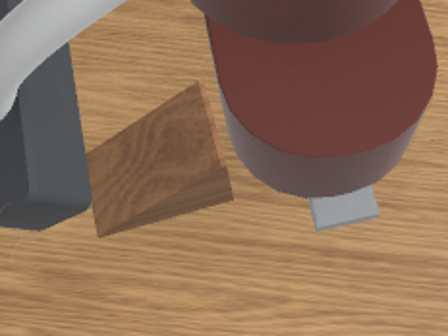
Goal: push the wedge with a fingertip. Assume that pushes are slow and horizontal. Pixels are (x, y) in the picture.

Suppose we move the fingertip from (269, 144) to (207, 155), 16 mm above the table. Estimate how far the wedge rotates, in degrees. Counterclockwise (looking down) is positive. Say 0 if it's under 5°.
0
